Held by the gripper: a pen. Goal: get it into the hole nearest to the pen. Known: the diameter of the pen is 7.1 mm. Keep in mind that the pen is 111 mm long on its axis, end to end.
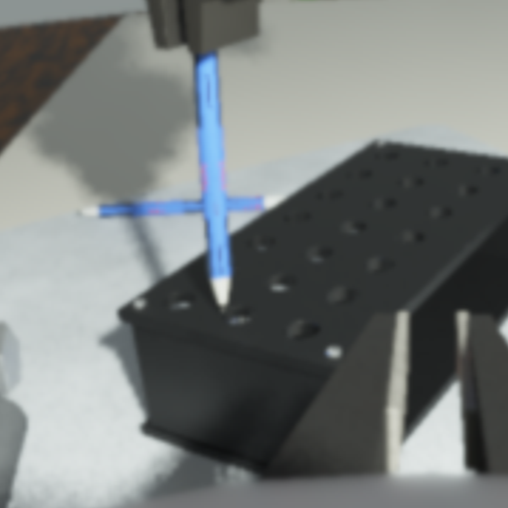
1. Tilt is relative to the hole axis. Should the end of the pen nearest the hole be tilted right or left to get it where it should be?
right
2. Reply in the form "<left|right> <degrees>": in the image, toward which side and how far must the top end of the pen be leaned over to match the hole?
left 2.6
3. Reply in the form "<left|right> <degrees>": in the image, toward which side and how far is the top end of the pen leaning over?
right 2.6
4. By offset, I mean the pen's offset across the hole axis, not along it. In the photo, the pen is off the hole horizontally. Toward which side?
The left side
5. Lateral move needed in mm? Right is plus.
4.2 mm
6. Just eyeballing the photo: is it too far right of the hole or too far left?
It's too far left.
